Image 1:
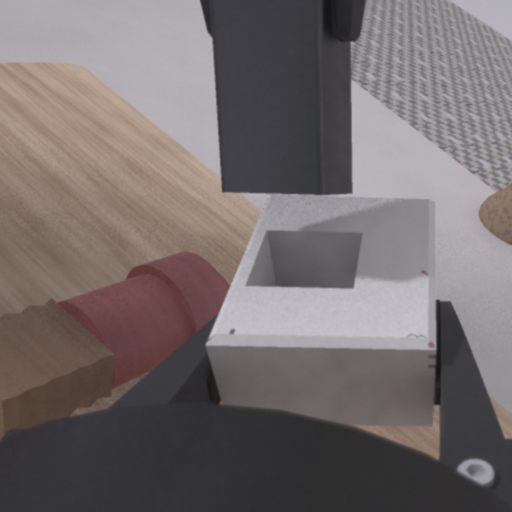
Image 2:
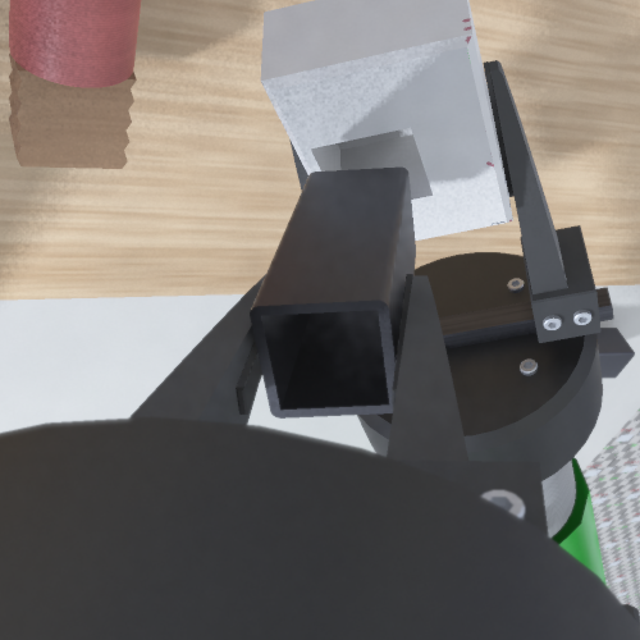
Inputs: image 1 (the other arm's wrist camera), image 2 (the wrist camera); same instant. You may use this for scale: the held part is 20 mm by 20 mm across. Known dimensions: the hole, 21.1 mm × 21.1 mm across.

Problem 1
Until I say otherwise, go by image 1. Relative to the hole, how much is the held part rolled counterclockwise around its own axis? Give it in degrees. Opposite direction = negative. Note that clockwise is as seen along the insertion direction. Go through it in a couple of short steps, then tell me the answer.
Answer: Across its tip, its midline runs from [242, 191] to [340, 194]
Matched to the hole, that would run from [239, 191] to [342, 194]
So it's rolled about 9° clockwise
So: -9
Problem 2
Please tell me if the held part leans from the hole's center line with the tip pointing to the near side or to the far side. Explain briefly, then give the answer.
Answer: If it were straight, the held part would be seen about 63° from end-on
It's seen about 89° from end-on
Its tail end leans 89 - 63 = 26° to the far side, so its tip points to the near side
So: Near side
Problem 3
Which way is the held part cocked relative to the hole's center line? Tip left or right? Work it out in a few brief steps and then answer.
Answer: Tip at [291, 193]
30 mm back along its center line: [285, 26]
If it were straight, that would be at [269, 27]
The difference has a component of 16.5 px right
At about 5.87 px/mm, that's 16.5 / 5.87 = 2.8 mm
Its tail end leans asin(2.8 / 30) = 5° that way, so its tip points left
So: Left
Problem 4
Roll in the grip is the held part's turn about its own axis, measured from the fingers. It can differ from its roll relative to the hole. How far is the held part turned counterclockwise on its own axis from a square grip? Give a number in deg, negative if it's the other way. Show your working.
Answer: Across its tip, its midline runs from [242, 191] to [340, 194]
Square in the fingers, that would run from [244, 191] to [339, 194]
So it's rolled about 4° counterclockwise
So: +4
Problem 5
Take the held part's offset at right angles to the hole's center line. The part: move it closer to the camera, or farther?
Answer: Closer
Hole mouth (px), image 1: [307, 257]
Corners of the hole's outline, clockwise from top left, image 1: [266, 230], [362, 232], [353, 288], [244, 286]
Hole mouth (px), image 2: [374, 173]
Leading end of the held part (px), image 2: [363, 216]
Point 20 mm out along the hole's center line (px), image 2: [378, 246]
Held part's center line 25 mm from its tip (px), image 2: [349, 273]
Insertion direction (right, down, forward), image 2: [-0.10, -0.83, 0.55]
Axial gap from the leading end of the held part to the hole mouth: 13.5 mm
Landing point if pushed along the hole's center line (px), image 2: [361, 167]
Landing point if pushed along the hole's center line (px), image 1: [298, 251]
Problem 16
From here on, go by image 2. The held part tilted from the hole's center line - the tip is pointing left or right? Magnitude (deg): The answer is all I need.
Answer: 6° right
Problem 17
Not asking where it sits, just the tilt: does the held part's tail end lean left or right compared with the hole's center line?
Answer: Left
